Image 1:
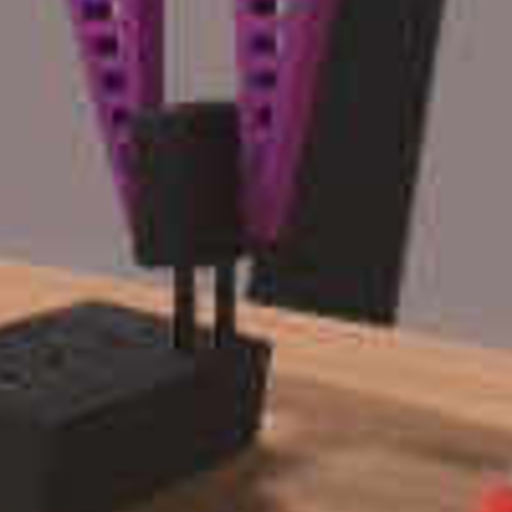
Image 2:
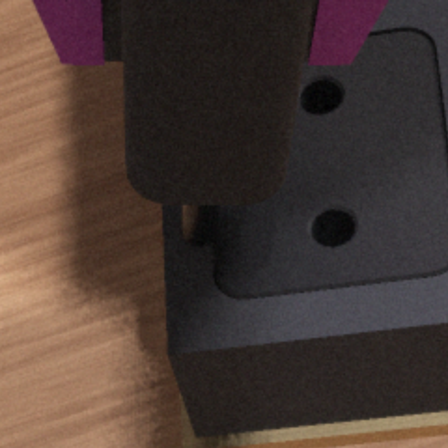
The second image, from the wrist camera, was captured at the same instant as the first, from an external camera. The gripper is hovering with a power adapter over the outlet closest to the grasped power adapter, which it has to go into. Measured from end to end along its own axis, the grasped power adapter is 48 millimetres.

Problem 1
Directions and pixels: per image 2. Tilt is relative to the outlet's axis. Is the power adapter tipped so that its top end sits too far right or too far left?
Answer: right
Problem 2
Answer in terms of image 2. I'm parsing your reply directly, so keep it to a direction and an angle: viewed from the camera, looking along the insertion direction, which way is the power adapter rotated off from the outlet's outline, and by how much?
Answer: clockwise 2°
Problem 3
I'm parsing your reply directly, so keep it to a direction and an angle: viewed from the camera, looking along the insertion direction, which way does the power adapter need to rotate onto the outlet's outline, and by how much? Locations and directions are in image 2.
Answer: counterclockwise 2°
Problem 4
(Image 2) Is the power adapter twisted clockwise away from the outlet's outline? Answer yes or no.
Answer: Yes
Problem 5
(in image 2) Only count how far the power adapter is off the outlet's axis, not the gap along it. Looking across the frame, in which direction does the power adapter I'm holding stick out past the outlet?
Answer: To the left.
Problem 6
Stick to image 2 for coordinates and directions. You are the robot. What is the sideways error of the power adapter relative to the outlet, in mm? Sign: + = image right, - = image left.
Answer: -15.3 mm
